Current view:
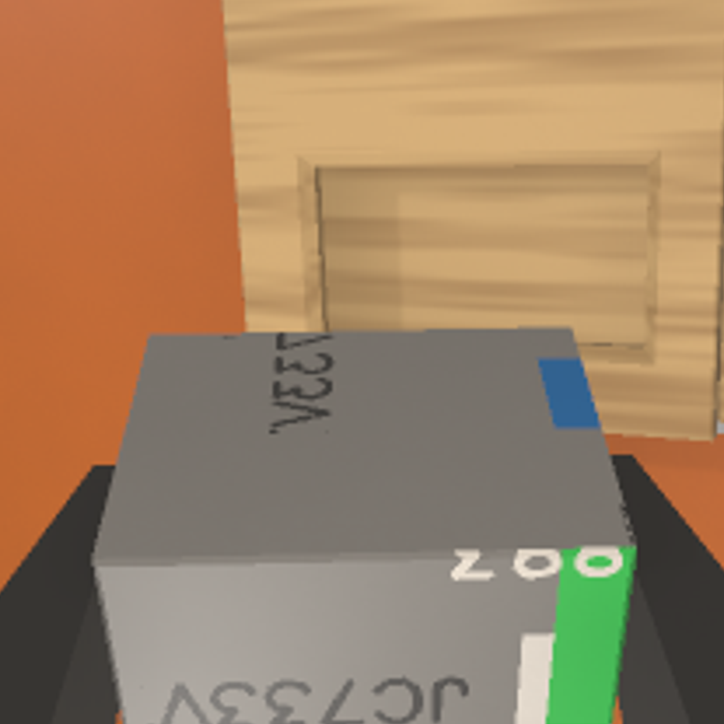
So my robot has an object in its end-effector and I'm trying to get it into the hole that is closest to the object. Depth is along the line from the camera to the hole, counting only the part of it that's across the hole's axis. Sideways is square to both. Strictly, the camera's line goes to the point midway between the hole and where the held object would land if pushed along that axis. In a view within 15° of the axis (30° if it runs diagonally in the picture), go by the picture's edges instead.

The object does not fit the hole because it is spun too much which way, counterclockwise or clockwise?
clockwise
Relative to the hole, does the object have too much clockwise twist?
Yes.
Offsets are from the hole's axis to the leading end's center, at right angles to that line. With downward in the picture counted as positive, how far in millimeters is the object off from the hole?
+12.8 mm
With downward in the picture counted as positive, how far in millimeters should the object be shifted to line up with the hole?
-12.8 mm
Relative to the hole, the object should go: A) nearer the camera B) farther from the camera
A
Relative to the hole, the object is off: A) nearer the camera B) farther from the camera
B
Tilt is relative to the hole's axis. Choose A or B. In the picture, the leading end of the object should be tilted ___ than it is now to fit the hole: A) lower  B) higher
A
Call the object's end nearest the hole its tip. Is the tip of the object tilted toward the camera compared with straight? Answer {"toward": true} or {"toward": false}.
{"toward": false}
